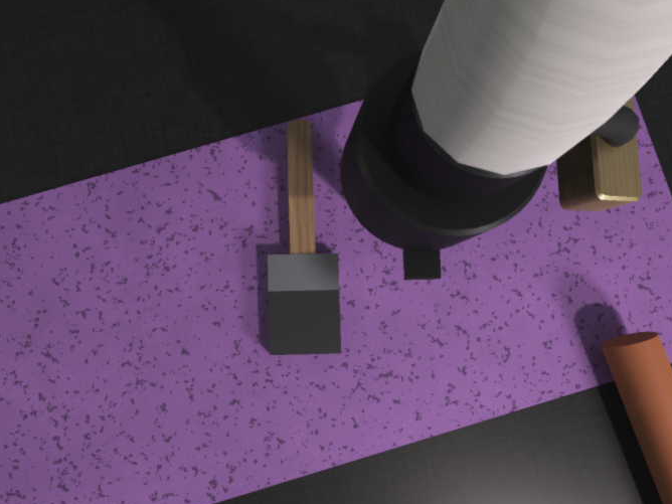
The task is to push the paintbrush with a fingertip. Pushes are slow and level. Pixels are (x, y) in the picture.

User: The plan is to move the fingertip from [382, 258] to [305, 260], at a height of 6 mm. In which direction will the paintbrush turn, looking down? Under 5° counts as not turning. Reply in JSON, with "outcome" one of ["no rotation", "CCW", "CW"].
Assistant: {"outcome": "no rotation"}
